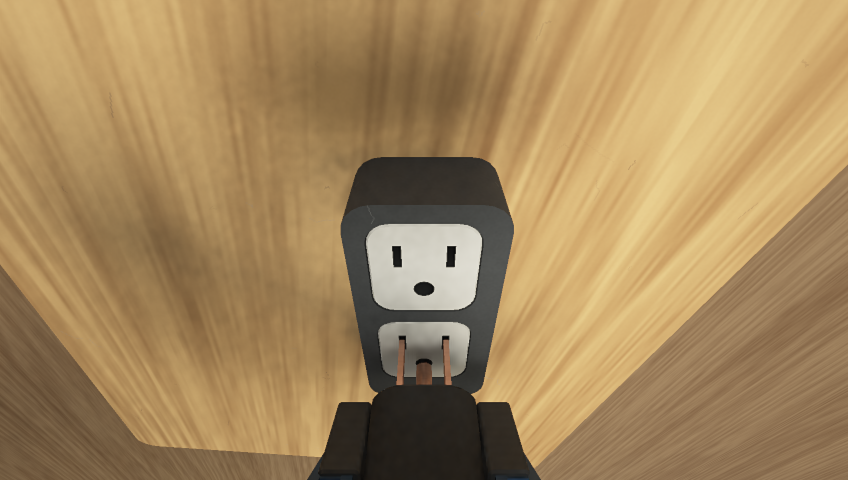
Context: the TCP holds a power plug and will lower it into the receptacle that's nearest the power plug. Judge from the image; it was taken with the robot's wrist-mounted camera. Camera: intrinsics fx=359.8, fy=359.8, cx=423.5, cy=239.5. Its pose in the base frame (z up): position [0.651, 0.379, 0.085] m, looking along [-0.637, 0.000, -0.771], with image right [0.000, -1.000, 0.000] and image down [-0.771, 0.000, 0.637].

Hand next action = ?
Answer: It's lined up and straight, so slide it straight in.
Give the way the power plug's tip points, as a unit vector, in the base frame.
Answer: [0.00, 0.00, -1.00]
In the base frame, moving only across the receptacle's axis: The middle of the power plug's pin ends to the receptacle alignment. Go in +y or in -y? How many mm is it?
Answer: 0.0 mm
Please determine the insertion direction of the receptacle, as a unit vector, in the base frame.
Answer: [0.00, 0.00, -1.00]
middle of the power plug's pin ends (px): (423, 354)
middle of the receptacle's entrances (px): (424, 352)
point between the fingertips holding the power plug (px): (424, 422)
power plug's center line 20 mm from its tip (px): (423, 422)
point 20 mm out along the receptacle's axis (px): (424, 419)
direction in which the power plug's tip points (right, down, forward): [0.00, -0.64, 0.77]
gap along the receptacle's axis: 1.0 mm
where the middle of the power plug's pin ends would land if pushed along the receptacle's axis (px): (423, 351)
